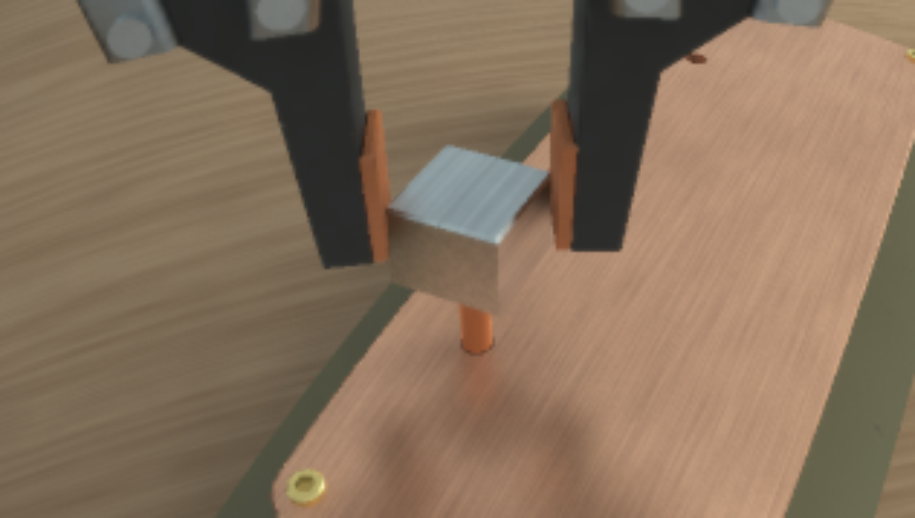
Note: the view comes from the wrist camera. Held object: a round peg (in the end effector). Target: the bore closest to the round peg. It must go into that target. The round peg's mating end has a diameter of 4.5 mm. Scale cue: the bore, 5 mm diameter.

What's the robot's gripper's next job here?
It's lined up and straight, so push it straight in.
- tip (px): (476, 341)
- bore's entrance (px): (477, 342)
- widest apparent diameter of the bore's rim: 34 px
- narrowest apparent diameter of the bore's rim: 25 px
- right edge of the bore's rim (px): (494, 341)
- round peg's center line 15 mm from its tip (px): (473, 267)
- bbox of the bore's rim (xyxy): [460, 330, 494, 354]
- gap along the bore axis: 0.2 mm
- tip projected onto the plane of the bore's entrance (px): (476, 342)
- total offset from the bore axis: 0.1 mm
